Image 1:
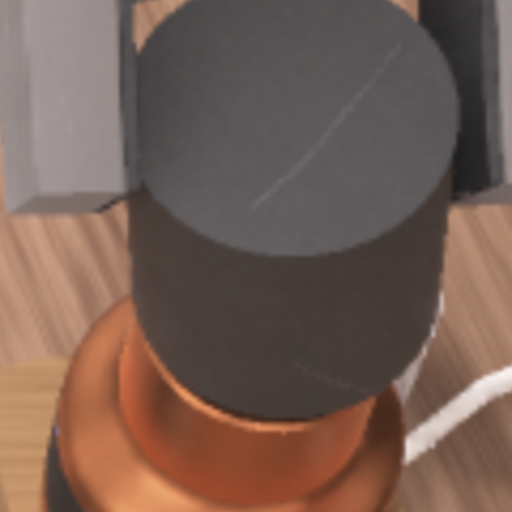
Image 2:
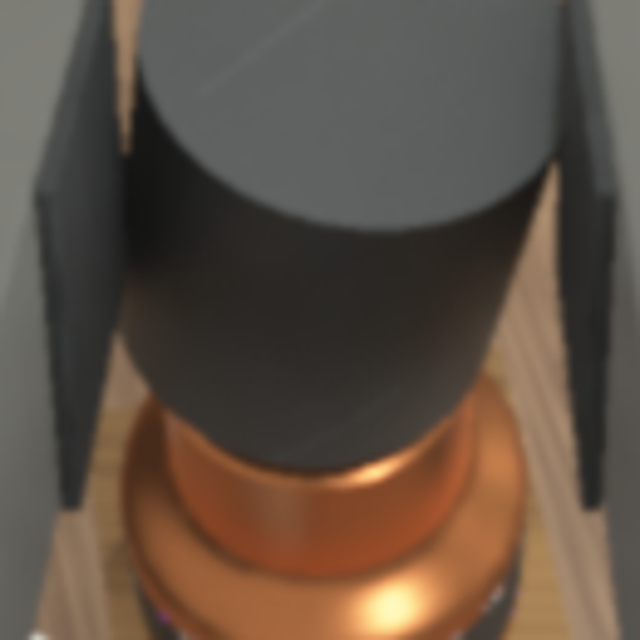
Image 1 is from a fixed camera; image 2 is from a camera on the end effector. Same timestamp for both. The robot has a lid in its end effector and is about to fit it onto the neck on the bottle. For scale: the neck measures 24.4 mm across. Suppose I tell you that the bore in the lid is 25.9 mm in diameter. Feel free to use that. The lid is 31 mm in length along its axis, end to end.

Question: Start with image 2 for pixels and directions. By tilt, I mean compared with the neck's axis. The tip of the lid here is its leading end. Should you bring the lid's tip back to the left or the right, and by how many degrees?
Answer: The right, 9°

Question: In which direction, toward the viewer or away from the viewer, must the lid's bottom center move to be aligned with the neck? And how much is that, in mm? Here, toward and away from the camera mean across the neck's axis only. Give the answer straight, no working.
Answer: 0 mm
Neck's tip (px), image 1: [267, 314]
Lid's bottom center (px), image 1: [284, 282]
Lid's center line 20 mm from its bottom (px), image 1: [287, 174]
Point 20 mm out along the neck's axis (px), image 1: [302, 205]
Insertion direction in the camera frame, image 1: [-0.04, 0.54, 0.84]
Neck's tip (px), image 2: [315, 342]
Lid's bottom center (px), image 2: [304, 299]
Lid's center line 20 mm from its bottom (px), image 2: [338, 142]
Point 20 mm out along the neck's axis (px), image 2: [307, 195]
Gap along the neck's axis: 6 mm
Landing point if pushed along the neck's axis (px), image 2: [307, 341]
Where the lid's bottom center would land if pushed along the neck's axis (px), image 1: [274, 314]

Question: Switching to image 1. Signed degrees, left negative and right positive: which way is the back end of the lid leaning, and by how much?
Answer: -8°

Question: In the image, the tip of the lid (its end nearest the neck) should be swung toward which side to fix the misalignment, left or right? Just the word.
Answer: left
